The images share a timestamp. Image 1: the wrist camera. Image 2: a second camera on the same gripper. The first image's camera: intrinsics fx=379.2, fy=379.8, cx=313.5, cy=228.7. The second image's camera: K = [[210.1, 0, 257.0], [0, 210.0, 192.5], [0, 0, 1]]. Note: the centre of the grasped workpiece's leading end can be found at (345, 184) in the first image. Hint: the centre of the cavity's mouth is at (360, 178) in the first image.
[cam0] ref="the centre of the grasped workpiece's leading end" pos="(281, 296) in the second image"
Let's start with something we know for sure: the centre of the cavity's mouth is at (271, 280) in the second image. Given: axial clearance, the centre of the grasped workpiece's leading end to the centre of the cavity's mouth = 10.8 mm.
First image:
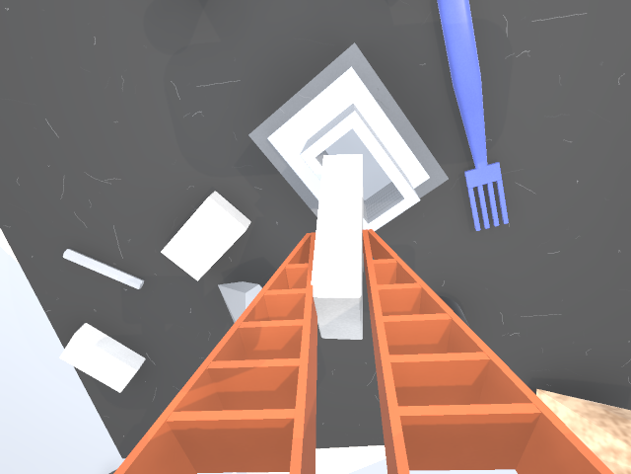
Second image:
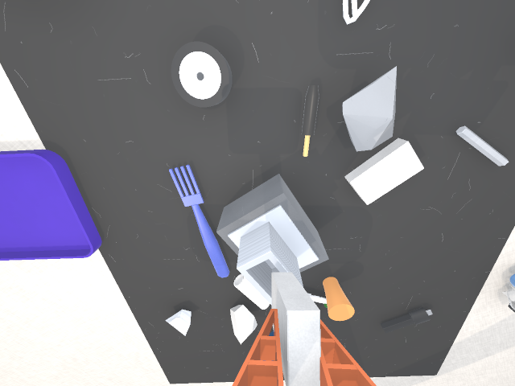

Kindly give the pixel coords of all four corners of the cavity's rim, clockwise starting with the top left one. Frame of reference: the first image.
(315, 157), (352, 128), (404, 198), (368, 224)
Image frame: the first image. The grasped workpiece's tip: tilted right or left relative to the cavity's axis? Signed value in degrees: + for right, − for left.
3.9
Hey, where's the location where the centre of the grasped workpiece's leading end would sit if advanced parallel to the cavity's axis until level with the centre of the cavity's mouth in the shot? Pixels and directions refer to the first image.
(345, 176)
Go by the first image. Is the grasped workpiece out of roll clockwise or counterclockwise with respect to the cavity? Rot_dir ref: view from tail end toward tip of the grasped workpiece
clockwise
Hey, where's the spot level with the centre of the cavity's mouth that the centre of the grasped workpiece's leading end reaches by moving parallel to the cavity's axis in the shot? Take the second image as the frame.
(280, 282)
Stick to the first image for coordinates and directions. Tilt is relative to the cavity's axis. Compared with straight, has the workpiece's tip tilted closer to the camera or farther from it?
Closer to the camera.
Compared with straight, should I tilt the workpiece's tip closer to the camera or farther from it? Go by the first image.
Farther from the camera.
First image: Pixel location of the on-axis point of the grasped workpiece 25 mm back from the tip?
(342, 241)
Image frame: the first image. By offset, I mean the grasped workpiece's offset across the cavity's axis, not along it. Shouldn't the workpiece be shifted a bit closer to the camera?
No
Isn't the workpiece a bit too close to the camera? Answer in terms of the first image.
Yes
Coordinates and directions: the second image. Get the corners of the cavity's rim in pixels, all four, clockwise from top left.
(245, 270), (268, 258), (295, 290), (273, 300)
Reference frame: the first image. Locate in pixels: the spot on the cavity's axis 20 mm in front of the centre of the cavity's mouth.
(362, 194)
